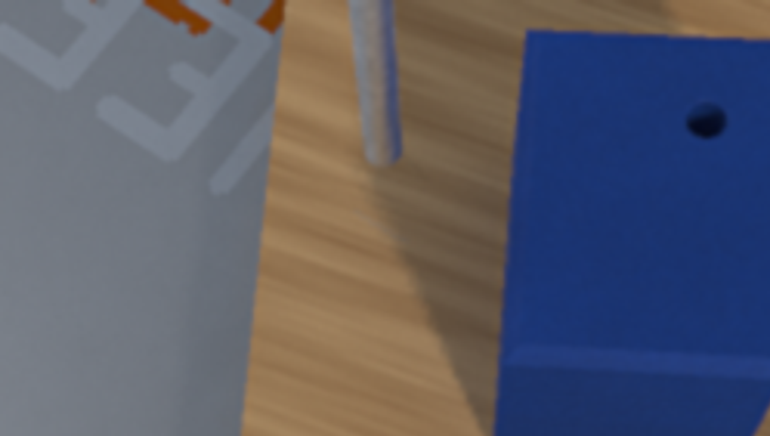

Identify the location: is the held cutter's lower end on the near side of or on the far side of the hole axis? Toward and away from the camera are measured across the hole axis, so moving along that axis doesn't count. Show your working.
Leading end at [383, 151], hole at [707, 119]
Gap along the axis ≈ 6.4 mm
Pushed straight in, it lands at [385, 193]
Its miss has a component of 109.8 px to the near side
Scale that way ≈ 10.68 px/mm
Offset = 109.8 / 10.68 = 10.3 mm
=> Near side
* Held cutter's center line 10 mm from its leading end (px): [377, 73]
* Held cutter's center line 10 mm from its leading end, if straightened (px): [381, 75]
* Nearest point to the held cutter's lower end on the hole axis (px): [721, 72]
